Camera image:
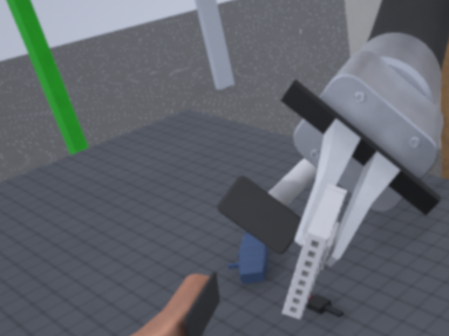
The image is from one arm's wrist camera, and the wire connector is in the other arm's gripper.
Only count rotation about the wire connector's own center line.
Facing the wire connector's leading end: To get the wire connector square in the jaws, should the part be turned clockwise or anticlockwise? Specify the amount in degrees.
Clockwise, 19°
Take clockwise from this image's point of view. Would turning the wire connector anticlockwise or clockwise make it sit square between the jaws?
Clockwise
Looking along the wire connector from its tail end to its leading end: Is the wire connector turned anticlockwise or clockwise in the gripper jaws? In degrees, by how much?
Clockwise, 19°
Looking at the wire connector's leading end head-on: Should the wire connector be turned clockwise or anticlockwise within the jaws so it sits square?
Clockwise
